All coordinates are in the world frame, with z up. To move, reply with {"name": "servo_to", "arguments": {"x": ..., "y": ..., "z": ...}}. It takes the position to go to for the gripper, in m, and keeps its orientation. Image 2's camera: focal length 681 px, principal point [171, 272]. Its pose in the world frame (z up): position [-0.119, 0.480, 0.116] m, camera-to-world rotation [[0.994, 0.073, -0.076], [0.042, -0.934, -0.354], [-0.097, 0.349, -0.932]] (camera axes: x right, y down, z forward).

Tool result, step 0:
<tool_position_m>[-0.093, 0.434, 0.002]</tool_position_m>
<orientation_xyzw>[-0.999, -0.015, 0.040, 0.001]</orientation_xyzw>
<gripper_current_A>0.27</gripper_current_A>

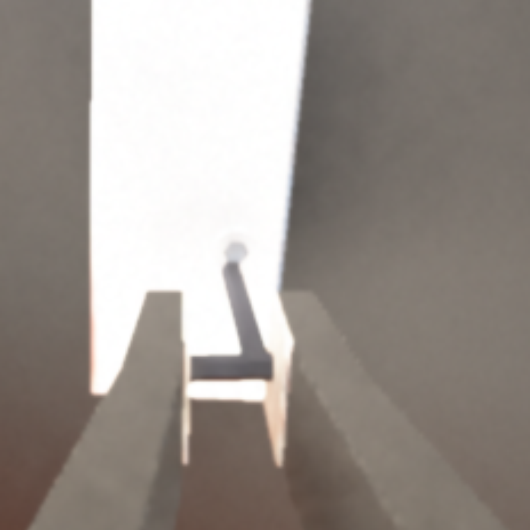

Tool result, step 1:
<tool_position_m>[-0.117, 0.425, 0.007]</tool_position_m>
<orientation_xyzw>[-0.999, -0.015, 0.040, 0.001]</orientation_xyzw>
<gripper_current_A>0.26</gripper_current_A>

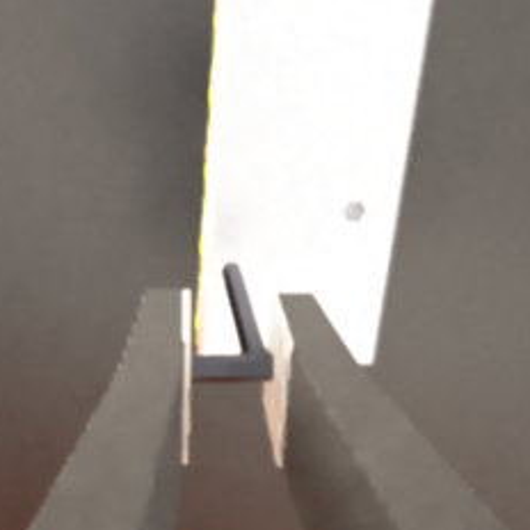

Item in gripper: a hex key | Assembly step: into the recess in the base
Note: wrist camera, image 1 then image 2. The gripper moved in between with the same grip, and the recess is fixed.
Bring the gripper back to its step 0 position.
{"name": "servo_to", "arguments": {"x": -0.093, "y": 0.434, "z": 0.002}}
